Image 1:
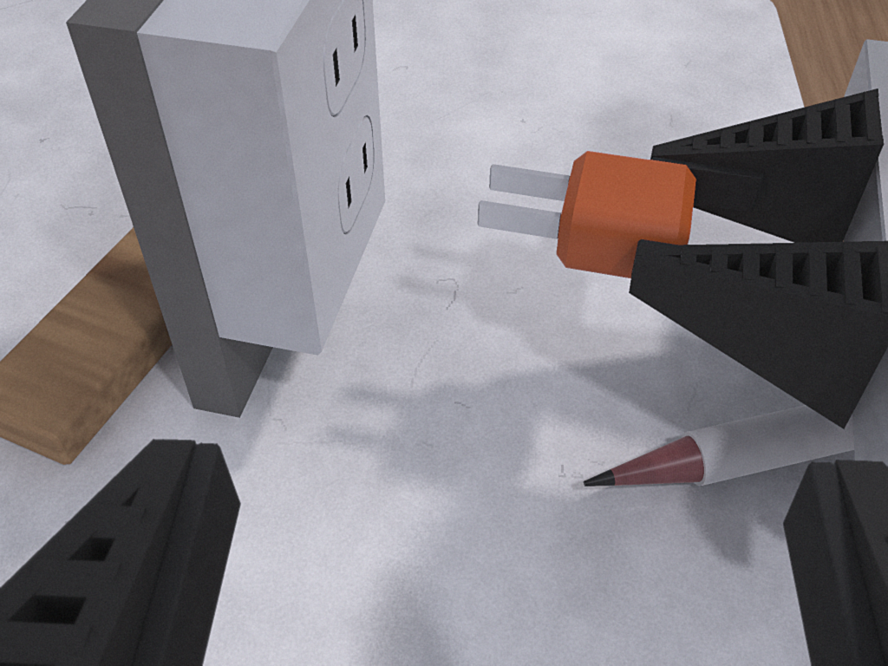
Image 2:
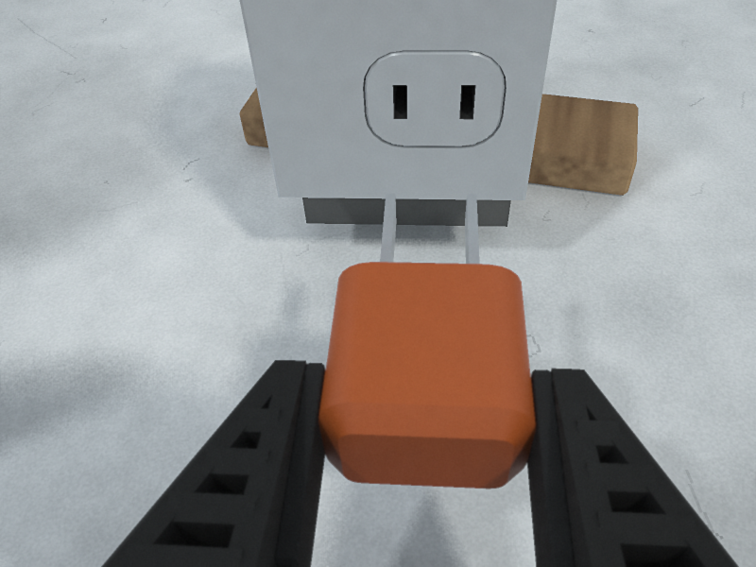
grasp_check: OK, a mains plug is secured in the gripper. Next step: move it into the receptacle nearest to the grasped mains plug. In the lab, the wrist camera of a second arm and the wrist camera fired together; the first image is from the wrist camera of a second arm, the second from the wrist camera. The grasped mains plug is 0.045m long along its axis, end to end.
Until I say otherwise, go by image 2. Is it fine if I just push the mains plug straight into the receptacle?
Yes. It's lined up and straight, so push it straight in.
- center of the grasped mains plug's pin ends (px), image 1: (484, 194)
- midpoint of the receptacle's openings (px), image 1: (357, 174)
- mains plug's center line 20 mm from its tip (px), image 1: (573, 208)
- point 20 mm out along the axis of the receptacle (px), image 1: (442, 187)
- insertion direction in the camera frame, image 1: [-0.97, -0.17, 0.16]
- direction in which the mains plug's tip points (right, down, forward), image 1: [-0.97, -0.17, 0.16]
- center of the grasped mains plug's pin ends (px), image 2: (430, 207)
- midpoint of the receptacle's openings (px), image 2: (433, 102)
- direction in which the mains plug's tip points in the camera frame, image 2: [0.07, -0.75, 0.66]
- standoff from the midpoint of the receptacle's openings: 30 mm
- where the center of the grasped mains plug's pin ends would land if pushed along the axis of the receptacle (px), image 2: (433, 102)
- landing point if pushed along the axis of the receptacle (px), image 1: (356, 175)
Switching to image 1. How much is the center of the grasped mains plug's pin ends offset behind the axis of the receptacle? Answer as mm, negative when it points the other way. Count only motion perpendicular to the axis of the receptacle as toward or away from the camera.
0
